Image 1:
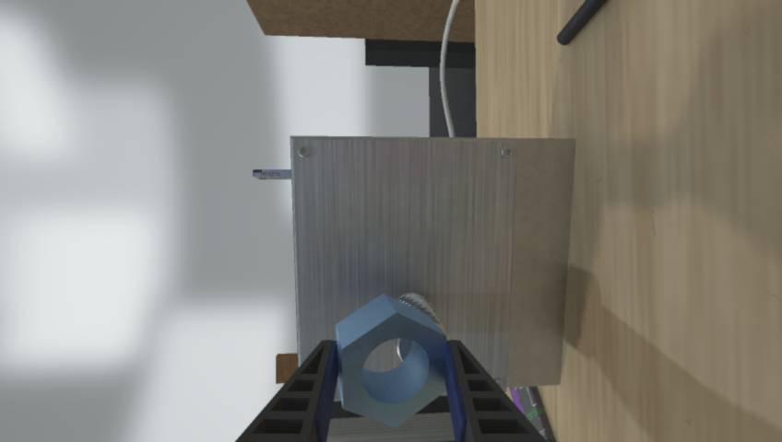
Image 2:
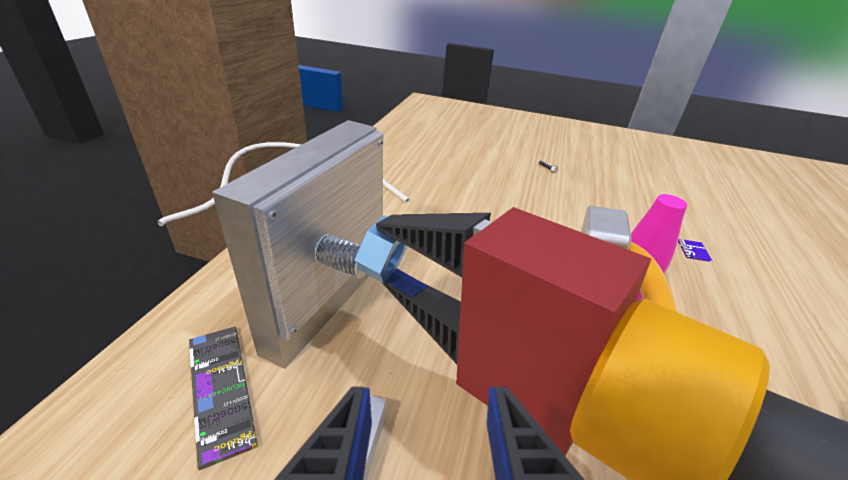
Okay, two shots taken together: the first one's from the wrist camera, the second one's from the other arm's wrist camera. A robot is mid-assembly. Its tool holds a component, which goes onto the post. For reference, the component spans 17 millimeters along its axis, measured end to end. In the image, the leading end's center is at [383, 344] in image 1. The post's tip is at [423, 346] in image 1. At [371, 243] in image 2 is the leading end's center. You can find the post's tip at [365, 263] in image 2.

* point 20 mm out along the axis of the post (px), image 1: [435, 379]
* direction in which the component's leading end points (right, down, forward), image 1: [-0.25, -0.13, 0.96]
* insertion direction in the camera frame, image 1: [-0.08, -0.12, 0.99]
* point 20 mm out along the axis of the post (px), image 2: [393, 273]
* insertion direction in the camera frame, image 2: [-0.91, -0.30, 0.30]
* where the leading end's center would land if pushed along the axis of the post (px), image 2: [367, 241]
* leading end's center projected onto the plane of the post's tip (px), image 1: [382, 340]

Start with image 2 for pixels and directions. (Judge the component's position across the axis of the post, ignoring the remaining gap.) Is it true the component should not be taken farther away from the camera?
No

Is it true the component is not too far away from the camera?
Yes

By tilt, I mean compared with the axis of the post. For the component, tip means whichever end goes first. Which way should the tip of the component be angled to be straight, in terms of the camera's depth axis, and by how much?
Away from the camera, 7°

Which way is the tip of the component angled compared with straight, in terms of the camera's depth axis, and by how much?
Toward the camera, 7°

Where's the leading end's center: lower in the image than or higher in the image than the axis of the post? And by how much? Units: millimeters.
higher, 13 mm
